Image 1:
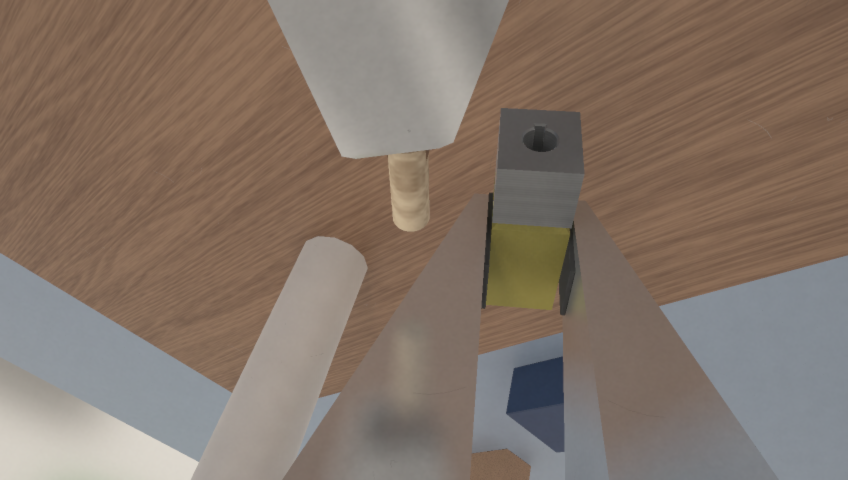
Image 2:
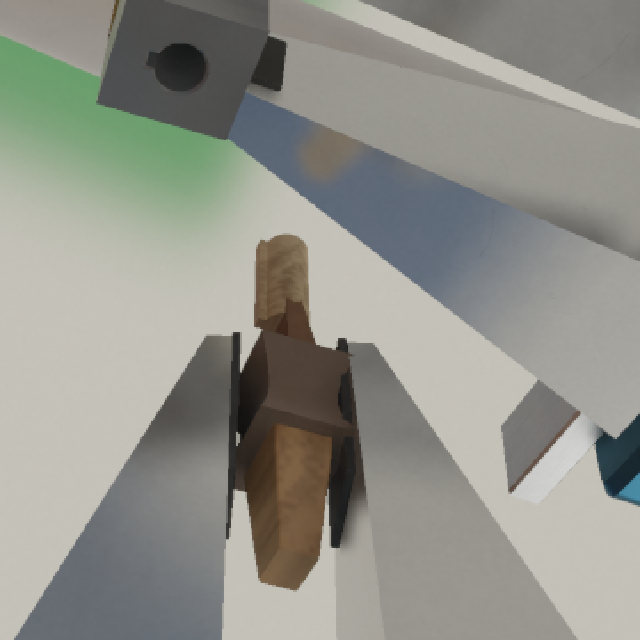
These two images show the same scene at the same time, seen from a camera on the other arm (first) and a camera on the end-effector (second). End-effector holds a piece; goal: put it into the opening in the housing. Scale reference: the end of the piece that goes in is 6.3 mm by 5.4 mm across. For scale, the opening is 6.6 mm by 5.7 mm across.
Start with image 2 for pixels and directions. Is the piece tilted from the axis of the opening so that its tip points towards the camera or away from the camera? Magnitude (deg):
Away, 1°

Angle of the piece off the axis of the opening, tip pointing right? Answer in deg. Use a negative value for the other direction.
1

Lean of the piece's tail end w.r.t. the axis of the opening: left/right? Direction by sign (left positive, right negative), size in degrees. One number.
1

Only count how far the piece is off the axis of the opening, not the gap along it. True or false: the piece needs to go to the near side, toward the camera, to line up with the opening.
True

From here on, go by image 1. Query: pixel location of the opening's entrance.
(540, 139)

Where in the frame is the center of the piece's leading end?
(411, 218)

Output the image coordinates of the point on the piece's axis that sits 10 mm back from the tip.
(408, 168)

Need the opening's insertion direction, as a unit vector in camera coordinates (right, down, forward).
[0.03, 0.64, 0.77]

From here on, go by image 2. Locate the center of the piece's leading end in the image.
(285, 251)

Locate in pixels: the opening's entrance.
(180, 69)

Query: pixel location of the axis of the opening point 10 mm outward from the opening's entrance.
(175, 118)

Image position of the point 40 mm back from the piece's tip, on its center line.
(287, 497)

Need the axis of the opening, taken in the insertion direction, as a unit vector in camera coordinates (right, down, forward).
[0.10, -0.72, 0.68]

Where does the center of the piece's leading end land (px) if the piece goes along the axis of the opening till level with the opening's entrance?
(285, 249)

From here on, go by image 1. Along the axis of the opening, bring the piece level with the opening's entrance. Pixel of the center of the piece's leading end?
(411, 219)

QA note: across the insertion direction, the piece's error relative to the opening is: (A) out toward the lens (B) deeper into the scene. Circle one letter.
A
